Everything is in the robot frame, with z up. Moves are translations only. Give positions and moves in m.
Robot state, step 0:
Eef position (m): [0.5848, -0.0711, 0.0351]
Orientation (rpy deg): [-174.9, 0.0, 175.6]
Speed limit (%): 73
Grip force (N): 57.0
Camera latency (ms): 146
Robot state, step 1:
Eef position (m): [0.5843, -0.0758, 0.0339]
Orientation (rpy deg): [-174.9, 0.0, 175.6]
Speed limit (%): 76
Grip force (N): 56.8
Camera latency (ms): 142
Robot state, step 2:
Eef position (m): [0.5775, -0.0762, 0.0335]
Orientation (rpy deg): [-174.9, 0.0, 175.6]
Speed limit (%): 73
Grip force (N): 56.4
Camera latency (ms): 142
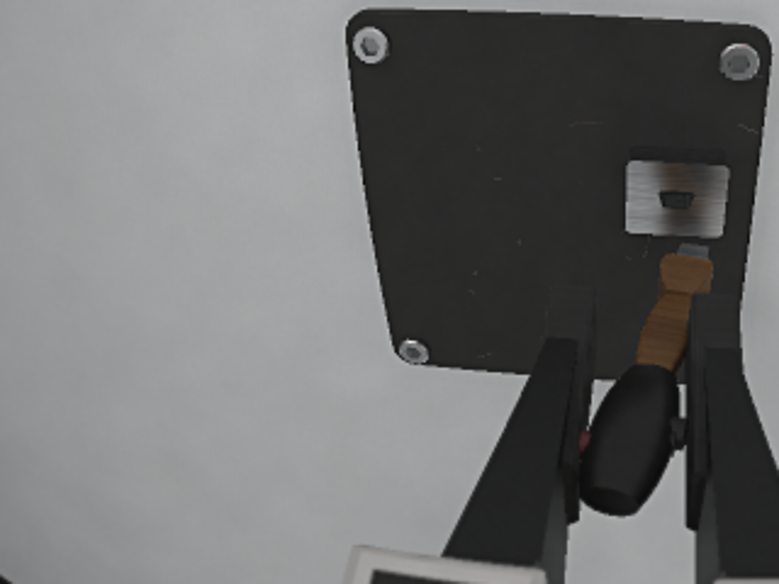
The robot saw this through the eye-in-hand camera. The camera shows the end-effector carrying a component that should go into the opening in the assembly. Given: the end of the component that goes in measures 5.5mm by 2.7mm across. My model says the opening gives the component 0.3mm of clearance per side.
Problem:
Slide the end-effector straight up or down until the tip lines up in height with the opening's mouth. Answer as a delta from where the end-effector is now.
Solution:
[0.0000, 0.0000, -0.0007]
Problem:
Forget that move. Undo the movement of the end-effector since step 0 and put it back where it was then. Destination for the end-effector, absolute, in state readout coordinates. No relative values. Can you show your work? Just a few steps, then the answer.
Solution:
Now at [0.5775, -0.0762, 0.0335]
Move by [0.0073, 0.0051, 0.0016]
x: 0.5775 + 0.0073 = 0.5848
y: -0.0762 + 0.0051 = -0.0711
z: 0.0335 + 0.0016 = 0.0351
Answer: [0.5848, -0.0711, 0.0351]
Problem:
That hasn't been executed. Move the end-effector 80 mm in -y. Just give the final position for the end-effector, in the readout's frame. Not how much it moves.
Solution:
[0.5775, -0.1562, 0.0335]
